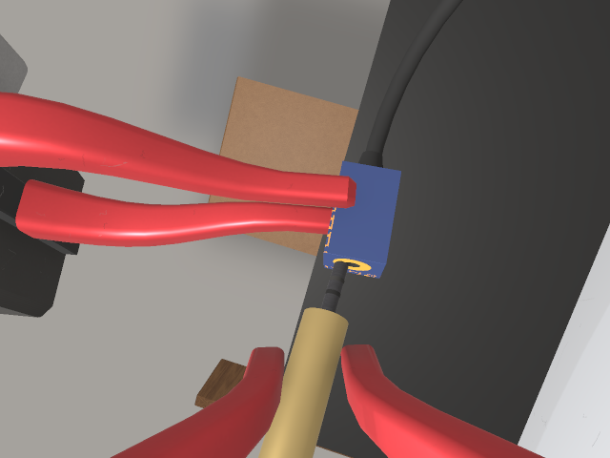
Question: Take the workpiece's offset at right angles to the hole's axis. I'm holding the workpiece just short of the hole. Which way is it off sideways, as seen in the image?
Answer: Left.
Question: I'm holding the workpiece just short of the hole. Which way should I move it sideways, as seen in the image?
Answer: Right.
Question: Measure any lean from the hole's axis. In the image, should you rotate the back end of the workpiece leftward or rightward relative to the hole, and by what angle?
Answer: Rightward, 5°
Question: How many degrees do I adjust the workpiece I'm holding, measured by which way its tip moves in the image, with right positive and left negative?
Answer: -5°
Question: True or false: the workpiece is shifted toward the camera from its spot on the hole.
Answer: True
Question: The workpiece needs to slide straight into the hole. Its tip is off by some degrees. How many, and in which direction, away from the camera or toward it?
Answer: 10 degrees, away from the camera.
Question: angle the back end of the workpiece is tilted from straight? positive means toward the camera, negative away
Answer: +10°
